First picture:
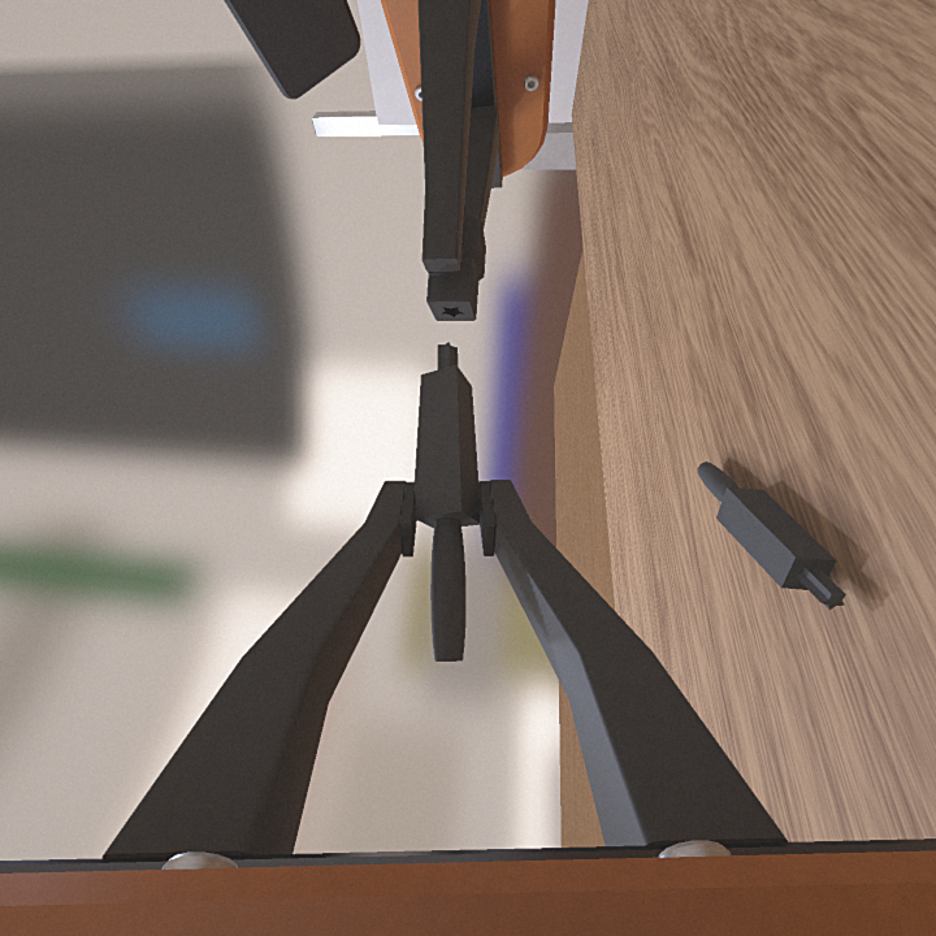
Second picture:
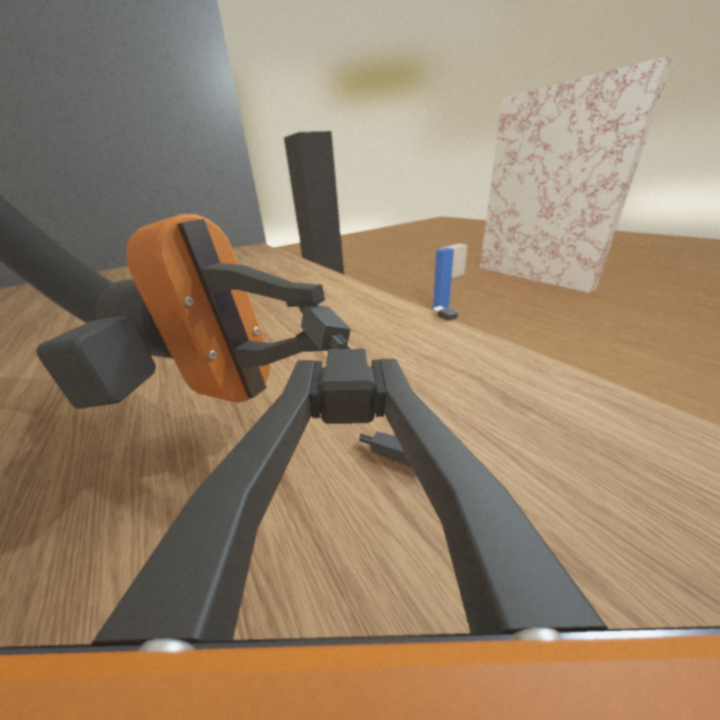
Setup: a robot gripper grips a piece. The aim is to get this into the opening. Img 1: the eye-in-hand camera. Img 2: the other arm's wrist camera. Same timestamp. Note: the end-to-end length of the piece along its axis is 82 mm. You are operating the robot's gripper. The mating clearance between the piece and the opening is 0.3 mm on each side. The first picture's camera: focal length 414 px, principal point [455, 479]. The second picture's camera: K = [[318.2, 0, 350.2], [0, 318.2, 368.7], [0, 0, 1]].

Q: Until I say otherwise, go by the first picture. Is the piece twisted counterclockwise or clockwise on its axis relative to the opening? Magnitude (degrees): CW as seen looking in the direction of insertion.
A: counterclockwise, 15 degrees
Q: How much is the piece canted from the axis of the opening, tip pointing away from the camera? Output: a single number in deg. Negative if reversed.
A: 19
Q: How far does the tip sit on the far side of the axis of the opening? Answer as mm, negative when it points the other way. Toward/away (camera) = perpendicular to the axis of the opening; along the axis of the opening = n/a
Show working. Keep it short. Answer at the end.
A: The first picture: tip at [446, 348], opening at [452, 311]
The second picture: tip at [343, 348], opening at [346, 364]
Let g be the gap along the axis, d the offset away from the first picture's camera, and s the offset to the right in the first picture
s ≈ -0.8 mm
In the first picture it looks 9.7 mm out along the axis: 0.91 g + 0.41 d = 9.7
In the second picture it looks -1.1 mm across the axis (right is positive): 0.98 d + 0.21 s = -1.1
Solving: g = 11.1 mm, d = -1.0 mm
=> -1.0
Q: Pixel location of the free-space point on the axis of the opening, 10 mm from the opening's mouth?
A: [449, 346]
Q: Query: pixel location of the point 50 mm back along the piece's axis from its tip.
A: [448, 518]
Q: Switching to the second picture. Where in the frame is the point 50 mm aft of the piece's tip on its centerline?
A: [315, 317]
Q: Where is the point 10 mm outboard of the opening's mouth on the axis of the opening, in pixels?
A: [346, 350]
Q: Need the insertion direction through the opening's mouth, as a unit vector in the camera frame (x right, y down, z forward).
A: [0.02, 0.52, -0.85]
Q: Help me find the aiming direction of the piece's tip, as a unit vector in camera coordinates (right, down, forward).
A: [0.31, 0.38, -0.87]
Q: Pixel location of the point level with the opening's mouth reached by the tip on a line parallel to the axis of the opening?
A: [343, 363]
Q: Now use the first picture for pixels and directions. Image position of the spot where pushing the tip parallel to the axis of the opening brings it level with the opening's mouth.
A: [449, 310]
